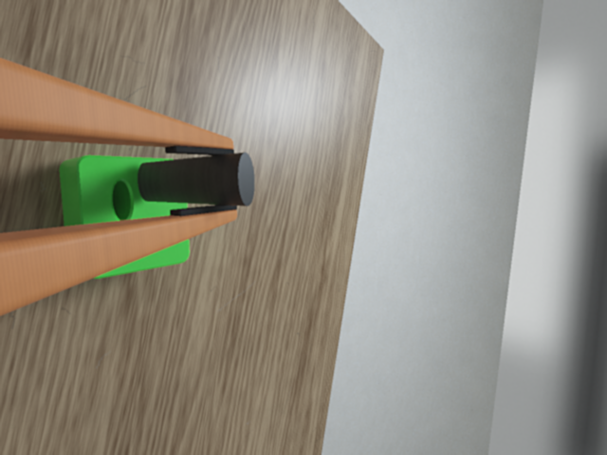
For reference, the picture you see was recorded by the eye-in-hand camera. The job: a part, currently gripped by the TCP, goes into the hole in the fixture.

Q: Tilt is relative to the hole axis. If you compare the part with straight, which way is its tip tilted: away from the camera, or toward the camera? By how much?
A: Toward the camera, 5.2 degrees
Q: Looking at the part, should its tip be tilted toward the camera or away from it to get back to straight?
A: away
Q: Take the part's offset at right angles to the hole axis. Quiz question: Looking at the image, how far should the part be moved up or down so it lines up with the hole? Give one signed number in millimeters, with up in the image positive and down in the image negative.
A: -7.0 mm
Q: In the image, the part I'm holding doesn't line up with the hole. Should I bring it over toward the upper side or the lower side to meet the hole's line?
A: lower
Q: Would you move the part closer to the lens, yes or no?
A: Yes
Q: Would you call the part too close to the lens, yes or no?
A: No
